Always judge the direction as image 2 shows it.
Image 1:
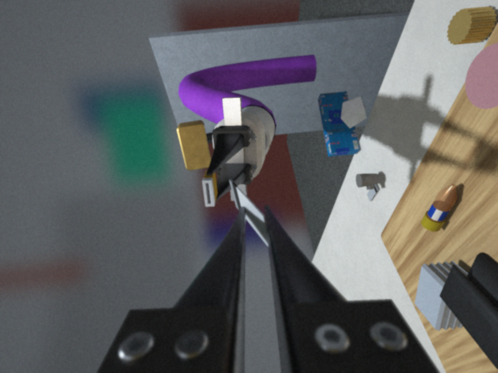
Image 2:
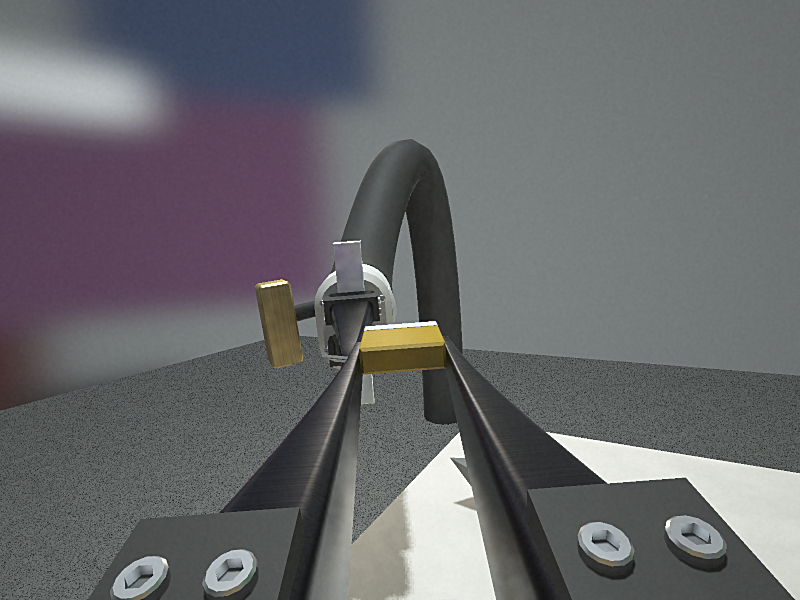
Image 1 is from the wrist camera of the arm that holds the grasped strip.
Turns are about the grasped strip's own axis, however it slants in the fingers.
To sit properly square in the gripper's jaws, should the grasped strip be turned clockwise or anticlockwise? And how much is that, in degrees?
anticlockwise, 9°
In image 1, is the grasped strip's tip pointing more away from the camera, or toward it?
away
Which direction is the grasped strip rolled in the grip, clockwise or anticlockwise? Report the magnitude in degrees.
clockwise, 9°
